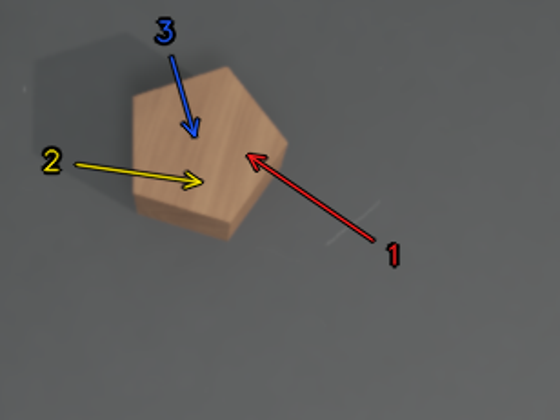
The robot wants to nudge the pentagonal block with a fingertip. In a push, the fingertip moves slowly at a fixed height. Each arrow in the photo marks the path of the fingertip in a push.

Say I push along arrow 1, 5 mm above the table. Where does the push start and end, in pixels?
From (372, 240) to (249, 155)

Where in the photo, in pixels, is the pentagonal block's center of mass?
(202, 156)

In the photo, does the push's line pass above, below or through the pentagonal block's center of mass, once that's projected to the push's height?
Above it

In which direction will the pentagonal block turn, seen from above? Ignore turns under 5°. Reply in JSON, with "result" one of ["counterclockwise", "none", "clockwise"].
{"result": "counterclockwise"}
